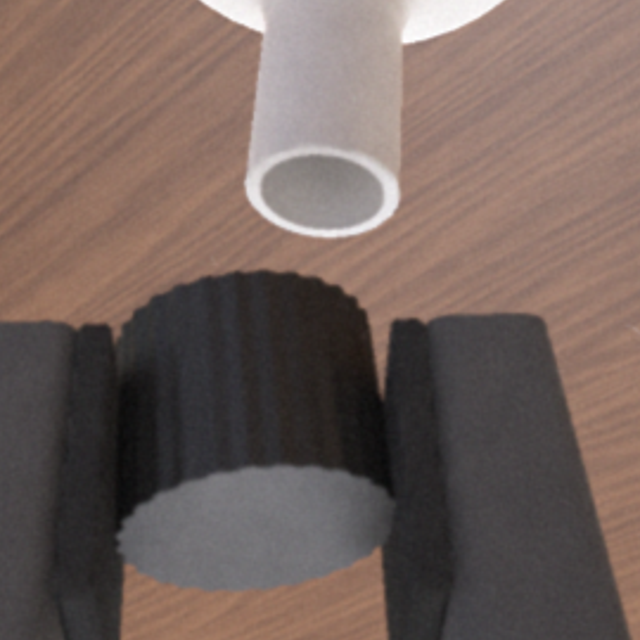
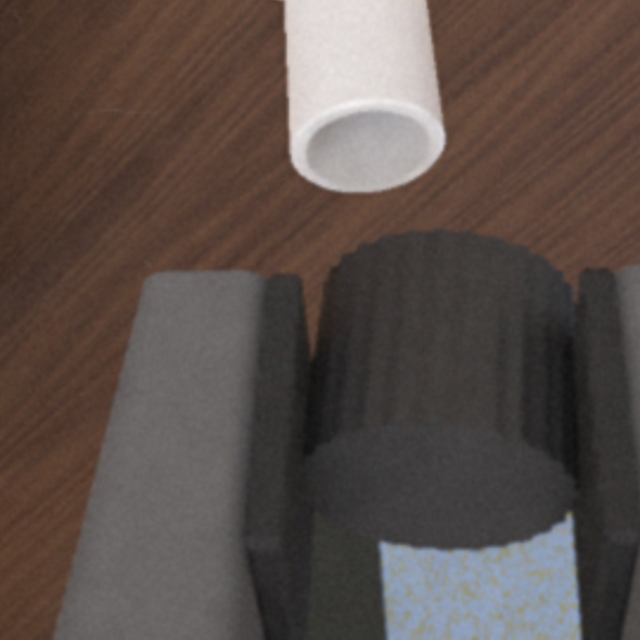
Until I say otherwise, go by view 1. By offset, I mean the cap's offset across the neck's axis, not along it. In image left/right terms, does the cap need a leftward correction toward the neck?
No
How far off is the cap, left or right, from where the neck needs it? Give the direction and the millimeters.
4.9 mm left
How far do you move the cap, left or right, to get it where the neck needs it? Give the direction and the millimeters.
4.9 mm right
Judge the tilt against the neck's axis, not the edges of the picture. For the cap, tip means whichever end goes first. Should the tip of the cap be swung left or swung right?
It should be swung right.
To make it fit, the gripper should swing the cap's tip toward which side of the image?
Right
